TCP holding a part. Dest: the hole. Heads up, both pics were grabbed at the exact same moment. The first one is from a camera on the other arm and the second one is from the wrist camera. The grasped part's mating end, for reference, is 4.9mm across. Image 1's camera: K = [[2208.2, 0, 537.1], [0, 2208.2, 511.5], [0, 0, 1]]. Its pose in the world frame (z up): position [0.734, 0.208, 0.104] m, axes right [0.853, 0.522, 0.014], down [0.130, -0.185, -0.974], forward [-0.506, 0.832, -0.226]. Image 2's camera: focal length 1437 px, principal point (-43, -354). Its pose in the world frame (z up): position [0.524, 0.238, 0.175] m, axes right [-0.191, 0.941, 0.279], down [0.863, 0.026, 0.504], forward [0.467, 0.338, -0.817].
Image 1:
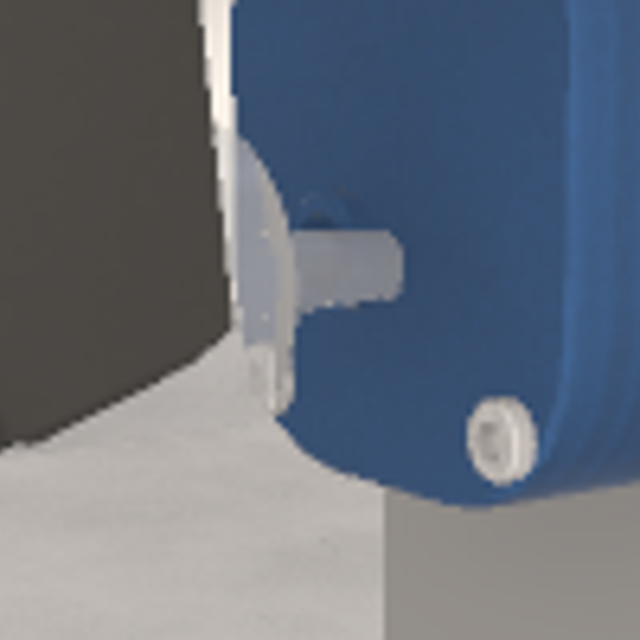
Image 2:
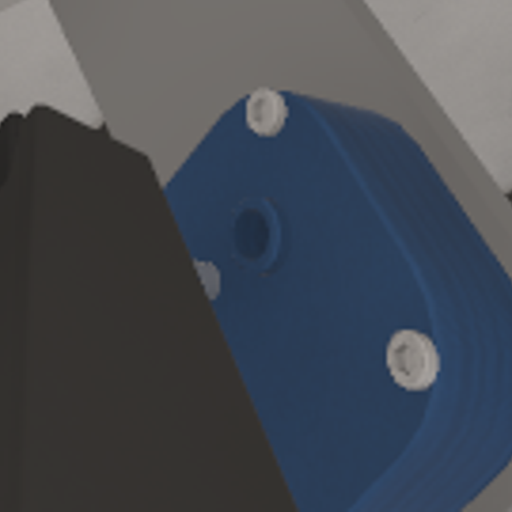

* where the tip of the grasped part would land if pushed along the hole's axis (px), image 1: (390, 265)

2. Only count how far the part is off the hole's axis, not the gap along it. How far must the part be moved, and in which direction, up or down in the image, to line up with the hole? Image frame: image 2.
5.6 mm up
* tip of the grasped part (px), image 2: (208, 282)
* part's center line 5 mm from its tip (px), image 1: (319, 270)
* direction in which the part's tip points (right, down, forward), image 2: [0.82, 0.31, 0.47]
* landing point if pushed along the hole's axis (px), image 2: (210, 283)
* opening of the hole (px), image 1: (319, 254)
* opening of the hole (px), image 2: (250, 234)

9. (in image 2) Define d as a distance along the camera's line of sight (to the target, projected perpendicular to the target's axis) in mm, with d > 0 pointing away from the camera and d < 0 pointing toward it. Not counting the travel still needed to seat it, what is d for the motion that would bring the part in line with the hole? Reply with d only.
-5.8

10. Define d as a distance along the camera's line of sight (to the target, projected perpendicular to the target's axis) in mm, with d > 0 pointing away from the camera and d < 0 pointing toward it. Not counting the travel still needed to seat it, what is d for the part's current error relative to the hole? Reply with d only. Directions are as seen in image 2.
5.8
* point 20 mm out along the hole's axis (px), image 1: (37, 274)
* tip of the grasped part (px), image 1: (386, 265)
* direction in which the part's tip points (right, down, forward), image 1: [0.78, -0.13, 0.62]

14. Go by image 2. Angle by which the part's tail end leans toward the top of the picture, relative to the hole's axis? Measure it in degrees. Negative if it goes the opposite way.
0
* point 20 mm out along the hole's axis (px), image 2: (109, 211)
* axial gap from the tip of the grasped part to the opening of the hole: 0.3 mm

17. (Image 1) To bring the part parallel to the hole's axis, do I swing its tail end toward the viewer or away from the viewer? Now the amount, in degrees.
0°
